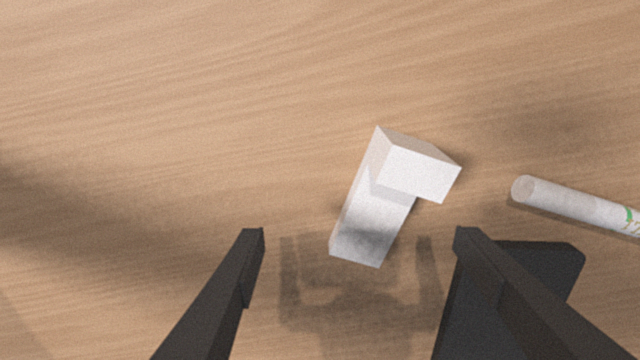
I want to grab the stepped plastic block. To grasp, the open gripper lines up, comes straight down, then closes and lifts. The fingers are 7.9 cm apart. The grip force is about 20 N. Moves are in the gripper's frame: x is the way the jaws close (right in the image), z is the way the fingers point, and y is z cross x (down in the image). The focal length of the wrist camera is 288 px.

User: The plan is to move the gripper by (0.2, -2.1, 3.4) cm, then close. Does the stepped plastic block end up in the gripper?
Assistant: No.
